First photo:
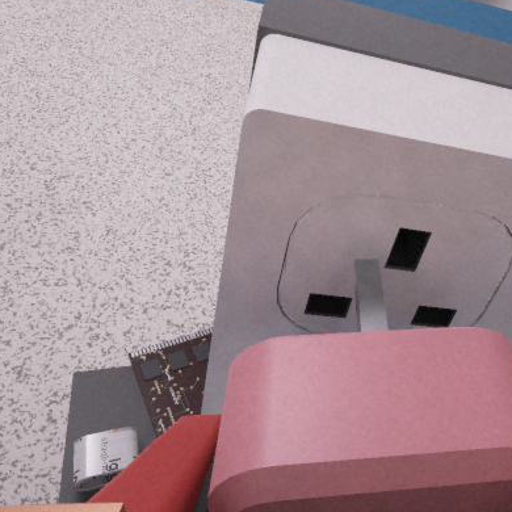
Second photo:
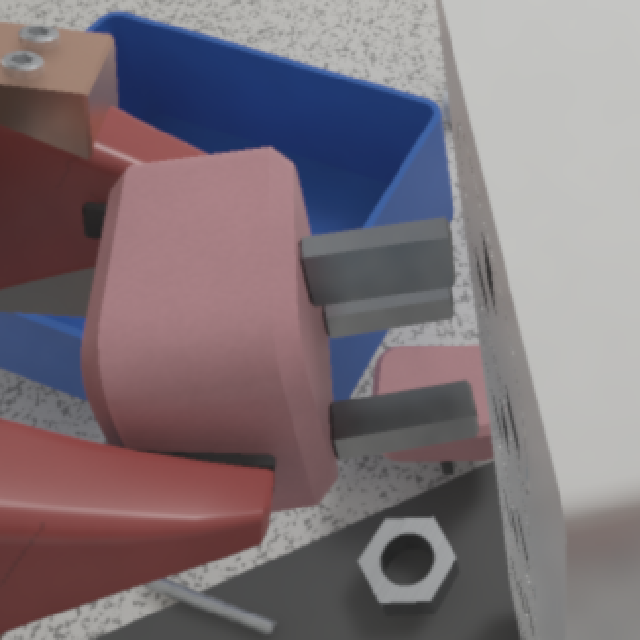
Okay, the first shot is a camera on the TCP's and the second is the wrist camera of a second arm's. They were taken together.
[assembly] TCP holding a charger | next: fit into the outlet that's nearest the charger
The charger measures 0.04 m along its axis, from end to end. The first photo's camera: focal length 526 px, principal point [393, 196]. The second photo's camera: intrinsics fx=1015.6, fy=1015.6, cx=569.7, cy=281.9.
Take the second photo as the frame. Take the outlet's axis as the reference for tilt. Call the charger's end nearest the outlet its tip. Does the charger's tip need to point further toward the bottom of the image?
No
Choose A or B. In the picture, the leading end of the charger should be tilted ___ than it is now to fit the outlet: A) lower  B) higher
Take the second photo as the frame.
B
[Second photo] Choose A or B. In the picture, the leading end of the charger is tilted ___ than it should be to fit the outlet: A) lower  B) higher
A
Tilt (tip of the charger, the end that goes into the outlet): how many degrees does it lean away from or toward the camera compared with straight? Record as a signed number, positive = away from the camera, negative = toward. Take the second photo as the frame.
2°
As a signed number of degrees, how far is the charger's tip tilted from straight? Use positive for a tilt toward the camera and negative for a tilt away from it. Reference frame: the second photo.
-2°
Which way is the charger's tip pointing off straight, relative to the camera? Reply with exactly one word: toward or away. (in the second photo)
away
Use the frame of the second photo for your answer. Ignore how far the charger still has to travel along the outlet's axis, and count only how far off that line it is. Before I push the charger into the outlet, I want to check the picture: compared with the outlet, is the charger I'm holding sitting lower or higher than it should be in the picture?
higher
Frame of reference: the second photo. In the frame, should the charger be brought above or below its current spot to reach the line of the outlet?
Below
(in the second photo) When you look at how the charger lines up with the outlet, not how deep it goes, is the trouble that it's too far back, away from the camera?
Yes
